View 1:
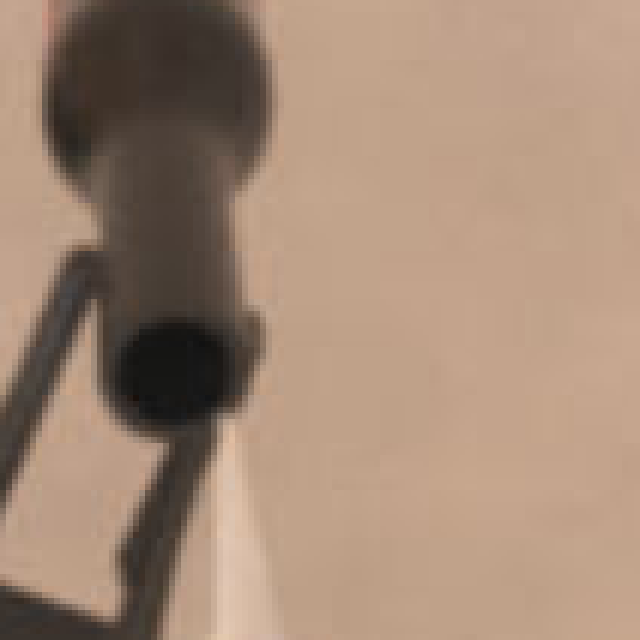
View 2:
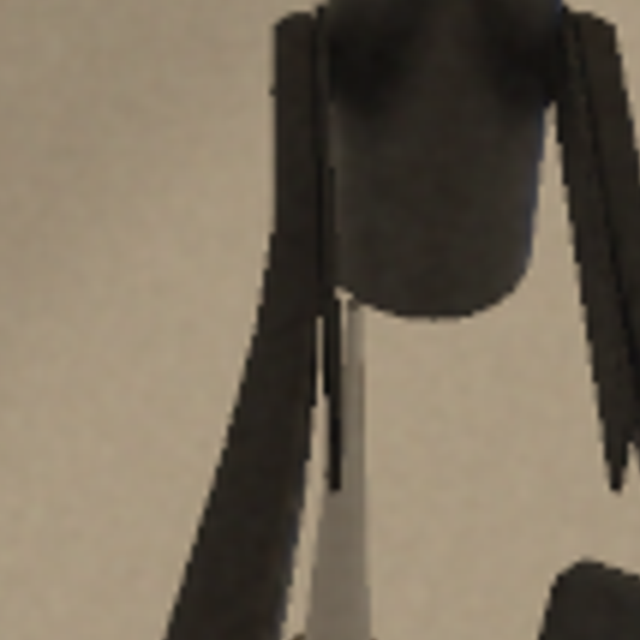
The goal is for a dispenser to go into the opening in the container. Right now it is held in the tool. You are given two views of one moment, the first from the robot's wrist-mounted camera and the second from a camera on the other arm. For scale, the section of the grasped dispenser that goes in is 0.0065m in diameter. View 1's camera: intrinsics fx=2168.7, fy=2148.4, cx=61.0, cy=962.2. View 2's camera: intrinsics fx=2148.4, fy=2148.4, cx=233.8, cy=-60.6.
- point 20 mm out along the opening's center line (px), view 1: (180, 470)
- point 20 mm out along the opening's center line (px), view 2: (411, 417)
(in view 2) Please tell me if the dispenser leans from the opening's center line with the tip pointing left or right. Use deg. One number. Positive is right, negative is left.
0
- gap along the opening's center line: 7.7 mm
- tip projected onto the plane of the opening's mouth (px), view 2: (356, 234)
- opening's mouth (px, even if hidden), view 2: (424, 241)
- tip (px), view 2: (353, 305)
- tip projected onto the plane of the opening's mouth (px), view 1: (222, 384)
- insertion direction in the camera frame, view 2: [0.00, -0.79, -0.61]
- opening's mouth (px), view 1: (174, 373)
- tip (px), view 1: (226, 420)
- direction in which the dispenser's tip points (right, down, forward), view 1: [0.01, -0.67, 0.74]
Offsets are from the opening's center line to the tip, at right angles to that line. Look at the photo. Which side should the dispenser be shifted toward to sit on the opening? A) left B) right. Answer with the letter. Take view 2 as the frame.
B
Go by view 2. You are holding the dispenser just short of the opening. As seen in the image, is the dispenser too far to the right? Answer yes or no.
No
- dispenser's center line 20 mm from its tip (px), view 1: (236, 523)
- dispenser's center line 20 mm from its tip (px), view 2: (345, 471)
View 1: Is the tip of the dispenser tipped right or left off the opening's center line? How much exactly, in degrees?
0°
